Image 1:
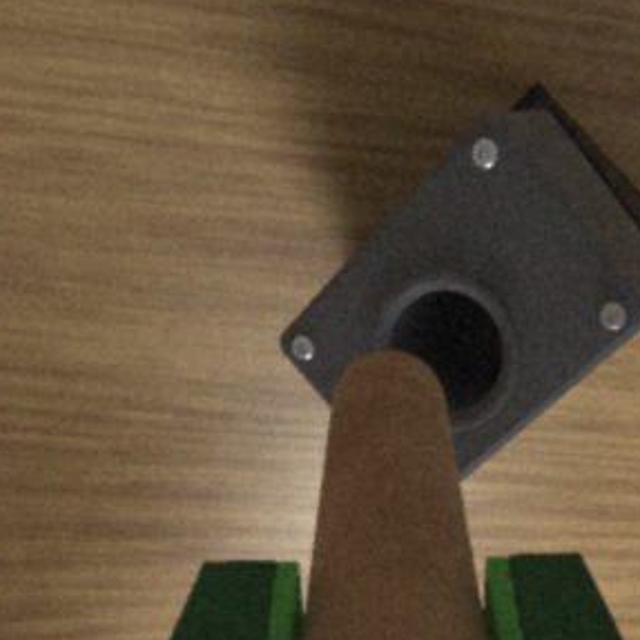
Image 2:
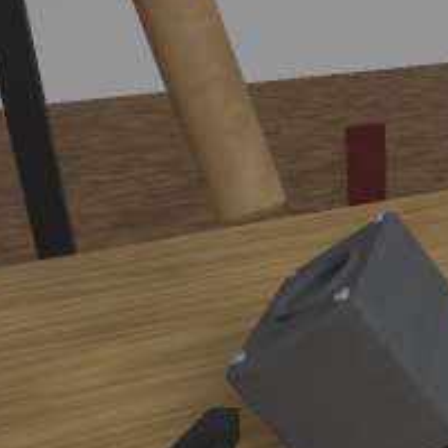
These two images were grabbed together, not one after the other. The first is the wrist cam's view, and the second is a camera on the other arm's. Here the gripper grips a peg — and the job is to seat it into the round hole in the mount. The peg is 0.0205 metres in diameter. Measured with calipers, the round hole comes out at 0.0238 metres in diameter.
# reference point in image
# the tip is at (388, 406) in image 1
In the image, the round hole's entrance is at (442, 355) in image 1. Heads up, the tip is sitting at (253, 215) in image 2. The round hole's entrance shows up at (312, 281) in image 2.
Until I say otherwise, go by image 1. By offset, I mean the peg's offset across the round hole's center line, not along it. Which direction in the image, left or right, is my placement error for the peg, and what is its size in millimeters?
Left, 3 mm
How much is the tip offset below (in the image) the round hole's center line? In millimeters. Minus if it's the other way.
4
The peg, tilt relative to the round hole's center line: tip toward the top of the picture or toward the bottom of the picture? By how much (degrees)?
2.8° up
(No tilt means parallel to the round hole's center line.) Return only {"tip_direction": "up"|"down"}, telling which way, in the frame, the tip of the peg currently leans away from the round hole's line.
{"tip_direction": "up"}
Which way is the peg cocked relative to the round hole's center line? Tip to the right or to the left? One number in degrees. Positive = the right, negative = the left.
-19.0
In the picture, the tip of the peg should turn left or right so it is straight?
right
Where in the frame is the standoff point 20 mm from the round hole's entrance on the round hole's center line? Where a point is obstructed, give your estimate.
(412, 376)
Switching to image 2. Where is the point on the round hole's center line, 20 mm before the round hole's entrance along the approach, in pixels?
(269, 228)
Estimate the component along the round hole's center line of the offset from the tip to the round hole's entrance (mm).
26
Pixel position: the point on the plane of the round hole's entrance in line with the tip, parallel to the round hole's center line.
(311, 286)
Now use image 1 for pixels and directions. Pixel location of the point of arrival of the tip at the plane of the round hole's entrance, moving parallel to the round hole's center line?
(430, 375)
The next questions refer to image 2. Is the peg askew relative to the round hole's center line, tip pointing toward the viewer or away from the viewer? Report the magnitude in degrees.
3.1° toward
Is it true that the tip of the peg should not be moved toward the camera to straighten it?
Yes
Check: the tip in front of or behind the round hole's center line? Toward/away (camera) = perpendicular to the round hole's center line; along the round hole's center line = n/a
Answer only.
in front
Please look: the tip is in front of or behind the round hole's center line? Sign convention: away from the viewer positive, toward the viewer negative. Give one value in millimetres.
-5
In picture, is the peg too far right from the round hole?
No
